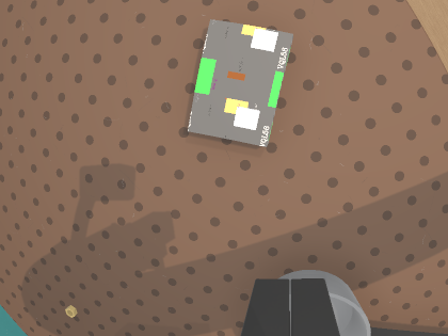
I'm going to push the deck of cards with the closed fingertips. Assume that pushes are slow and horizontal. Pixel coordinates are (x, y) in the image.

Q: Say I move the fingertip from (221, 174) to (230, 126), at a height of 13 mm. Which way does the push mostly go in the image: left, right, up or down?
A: up

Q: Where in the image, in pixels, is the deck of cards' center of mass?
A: (239, 82)

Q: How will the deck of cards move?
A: It slides along with almost no turn.
